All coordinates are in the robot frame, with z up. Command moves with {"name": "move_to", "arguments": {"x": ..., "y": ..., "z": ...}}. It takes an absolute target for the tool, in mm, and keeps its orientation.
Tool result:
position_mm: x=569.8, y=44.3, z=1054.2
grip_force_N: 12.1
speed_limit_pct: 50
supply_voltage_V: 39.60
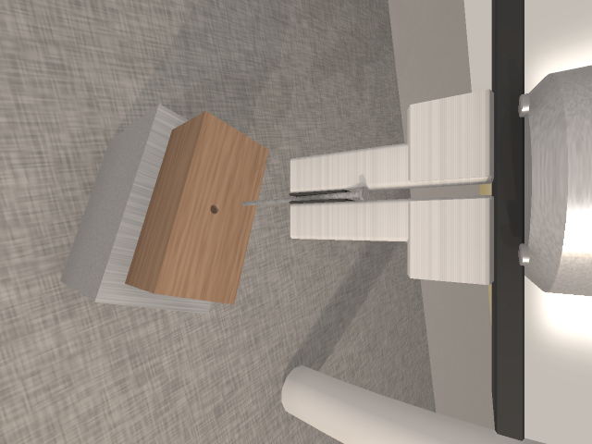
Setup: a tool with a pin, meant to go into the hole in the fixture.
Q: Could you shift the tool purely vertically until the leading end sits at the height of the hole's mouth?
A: {"name": "move_to", "arguments": {"x": 569.8, "y": 44.3, "z": 1033.9}}
